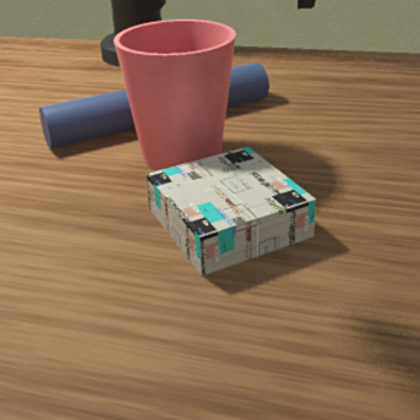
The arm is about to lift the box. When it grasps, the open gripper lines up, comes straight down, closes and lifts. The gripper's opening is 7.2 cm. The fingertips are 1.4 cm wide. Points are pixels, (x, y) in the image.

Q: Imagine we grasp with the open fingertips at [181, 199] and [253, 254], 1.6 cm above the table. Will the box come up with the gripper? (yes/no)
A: no
